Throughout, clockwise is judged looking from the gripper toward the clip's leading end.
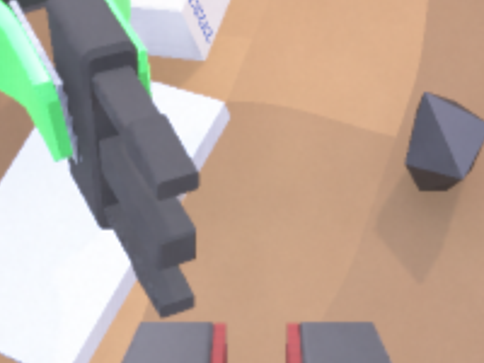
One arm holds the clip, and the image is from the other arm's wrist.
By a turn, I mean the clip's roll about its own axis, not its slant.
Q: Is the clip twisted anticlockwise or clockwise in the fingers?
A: anticlockwise
